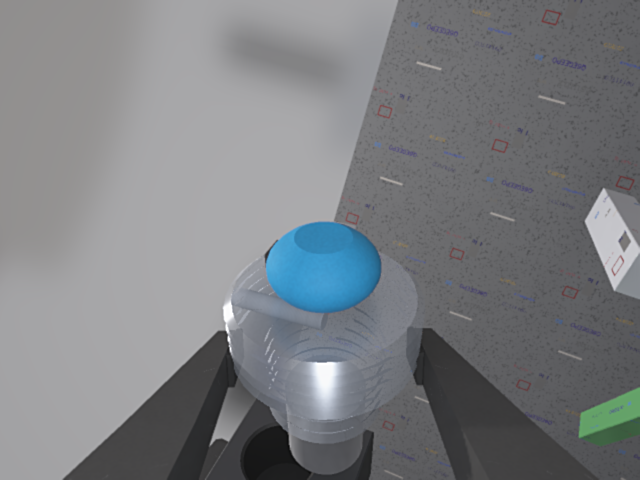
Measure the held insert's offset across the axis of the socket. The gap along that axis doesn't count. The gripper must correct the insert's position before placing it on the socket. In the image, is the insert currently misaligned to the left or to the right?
To the right
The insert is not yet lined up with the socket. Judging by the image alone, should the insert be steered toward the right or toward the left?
Toward the left
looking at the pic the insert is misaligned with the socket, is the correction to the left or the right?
to the left
